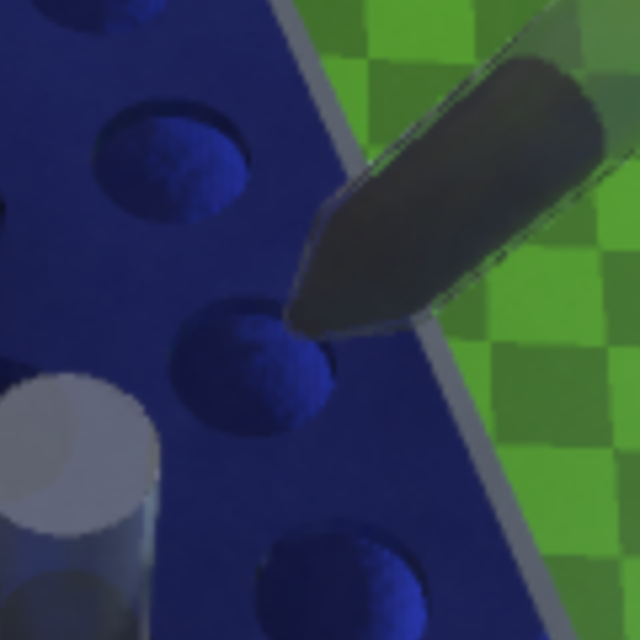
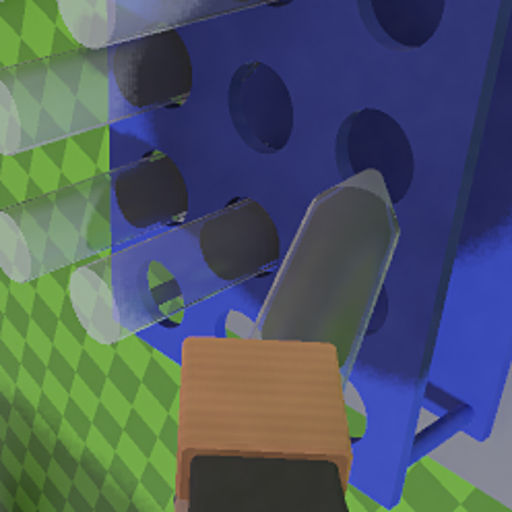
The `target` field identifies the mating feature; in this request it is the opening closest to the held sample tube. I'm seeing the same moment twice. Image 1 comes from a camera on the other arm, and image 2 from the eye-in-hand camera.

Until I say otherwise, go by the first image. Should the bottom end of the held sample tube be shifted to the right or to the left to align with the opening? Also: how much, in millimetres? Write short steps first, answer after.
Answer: Tip at (298, 325), opening at (251, 365)
Gap along the axis ≈ 5.9 mm
Pushed straight in, it lands at (293, 356)
Its miss has a component of 40.6 px to the right
Scale that way ≈ 9.5 px/mm
Offset = 40.6 / 9.5 = 4.3 mm
Final answer: Left, 4.3 mm
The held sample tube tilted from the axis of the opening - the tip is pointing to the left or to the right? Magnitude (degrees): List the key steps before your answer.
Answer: Tip at (298, 325)
50 mm back along its center line: (603, 71)
If it were straight, that would be at (341, 7)
The difference has a component of 272.9 px to the right
At about 11.29 px/mm, that's 272.9 / 11.29 = 24.2 mm
Its tail end leans asin(24.2 / 50) = 29° that way, so its tip points to the left
Final answer: Left, 29 degrees
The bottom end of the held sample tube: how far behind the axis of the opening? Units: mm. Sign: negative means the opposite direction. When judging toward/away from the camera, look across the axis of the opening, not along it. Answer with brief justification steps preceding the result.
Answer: The first image: tip at (298, 325), opening at (251, 365)
The second image: tip at (371, 178), opening at (373, 158)
Let g be the gap along the axis, d the offset away from the first image's camera, and s the offset to the right in the first image
s ≈ 4.3 mm
In the first image it looks 4.6 mm out along the axis: 0.54 g + 0.84 d - 0.01 s = 4.6
In the second image it looks 1.4 mm out along the axis: 0.67 g - 0.66 d - 0.34 s = 1.4
Solving: g = 5.9 mm, d = 1.7 mm
Final answer: 1.7
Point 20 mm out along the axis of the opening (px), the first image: (264, 255)
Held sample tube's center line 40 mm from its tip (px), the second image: (308, 332)
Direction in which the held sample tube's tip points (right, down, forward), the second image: [0.34, -0.70, 0.63]
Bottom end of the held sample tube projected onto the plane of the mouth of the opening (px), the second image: (393, 169)
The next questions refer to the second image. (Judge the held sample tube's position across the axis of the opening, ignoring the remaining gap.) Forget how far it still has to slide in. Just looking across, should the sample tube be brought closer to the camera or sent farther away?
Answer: farther away
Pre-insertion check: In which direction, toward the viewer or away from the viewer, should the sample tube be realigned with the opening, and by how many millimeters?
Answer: Away from the viewer, 3.5 mm
